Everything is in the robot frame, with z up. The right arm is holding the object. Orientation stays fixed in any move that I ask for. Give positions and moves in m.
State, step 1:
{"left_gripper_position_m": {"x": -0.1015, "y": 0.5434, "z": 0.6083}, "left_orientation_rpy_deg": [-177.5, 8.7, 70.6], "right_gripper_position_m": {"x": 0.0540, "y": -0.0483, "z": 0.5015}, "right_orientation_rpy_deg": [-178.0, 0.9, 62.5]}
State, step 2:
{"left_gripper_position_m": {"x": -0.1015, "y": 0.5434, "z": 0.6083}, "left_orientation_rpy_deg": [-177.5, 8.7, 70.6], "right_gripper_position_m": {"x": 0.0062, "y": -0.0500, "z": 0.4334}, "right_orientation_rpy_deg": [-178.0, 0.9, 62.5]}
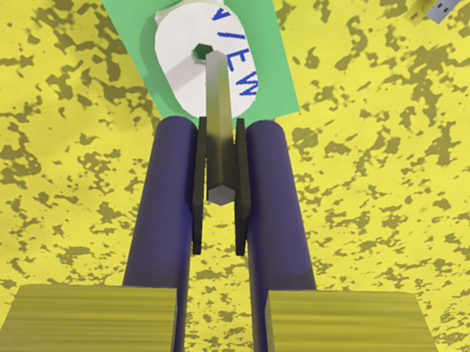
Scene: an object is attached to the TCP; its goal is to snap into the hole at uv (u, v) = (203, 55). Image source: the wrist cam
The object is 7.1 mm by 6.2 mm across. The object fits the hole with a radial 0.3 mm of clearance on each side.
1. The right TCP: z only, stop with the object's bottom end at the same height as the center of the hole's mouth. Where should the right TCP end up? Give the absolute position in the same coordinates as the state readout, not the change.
{"x": 0.0062, "y": -0.0500, "z": 0.4267}
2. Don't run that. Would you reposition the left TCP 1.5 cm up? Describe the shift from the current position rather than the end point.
{"x": 0.0000, "y": 0.0000, "z": 0.0150}
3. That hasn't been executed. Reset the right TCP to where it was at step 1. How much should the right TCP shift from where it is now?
{"x": 0.0478, "y": 0.0017, "z": 0.0681}
